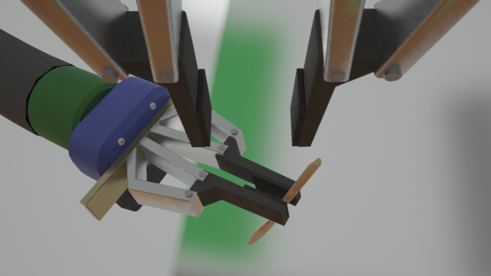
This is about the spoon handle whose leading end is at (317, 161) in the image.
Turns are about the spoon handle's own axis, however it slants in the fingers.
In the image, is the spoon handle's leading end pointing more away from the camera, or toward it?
Toward
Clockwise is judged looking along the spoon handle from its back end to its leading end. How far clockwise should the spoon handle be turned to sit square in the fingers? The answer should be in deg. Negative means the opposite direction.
16
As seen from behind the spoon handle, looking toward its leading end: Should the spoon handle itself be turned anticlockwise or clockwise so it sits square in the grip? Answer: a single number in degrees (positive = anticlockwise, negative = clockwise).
-16
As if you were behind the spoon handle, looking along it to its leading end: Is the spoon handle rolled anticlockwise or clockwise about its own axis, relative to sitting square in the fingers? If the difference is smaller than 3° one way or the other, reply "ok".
Anticlockwise
